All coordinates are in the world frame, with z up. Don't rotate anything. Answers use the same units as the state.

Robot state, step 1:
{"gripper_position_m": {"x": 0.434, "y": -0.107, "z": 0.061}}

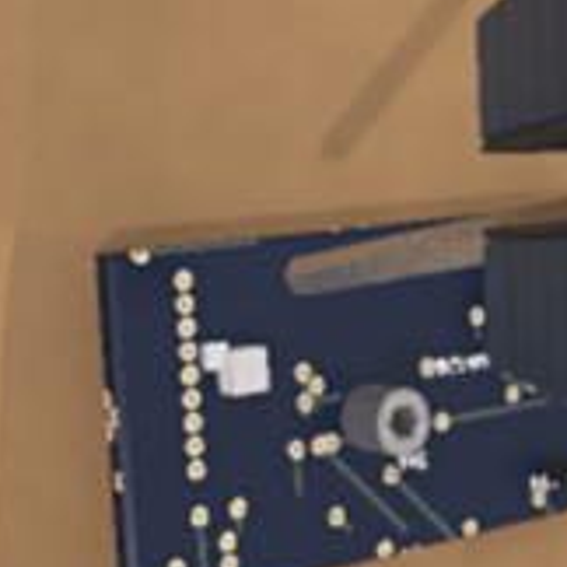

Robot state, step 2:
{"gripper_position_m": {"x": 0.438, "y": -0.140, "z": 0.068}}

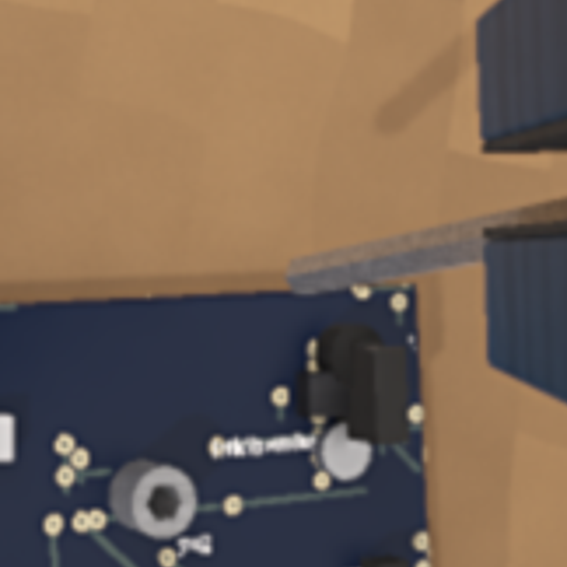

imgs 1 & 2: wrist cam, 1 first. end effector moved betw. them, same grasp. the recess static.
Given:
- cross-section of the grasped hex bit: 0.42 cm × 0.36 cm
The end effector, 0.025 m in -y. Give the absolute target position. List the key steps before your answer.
Now at {"x": 0.438, "y": -0.140, "z": 0.068}
Move by {"x": 0.000, "y": -0.025, "z": 0.000}
x: 0.438 + 0.000 = 0.438
y: -0.140 - 0.025 = -0.165
z: 0.068 + 0.000 = 0.068
Final answer: {"x": 0.438, "y": -0.165, "z": 0.068}
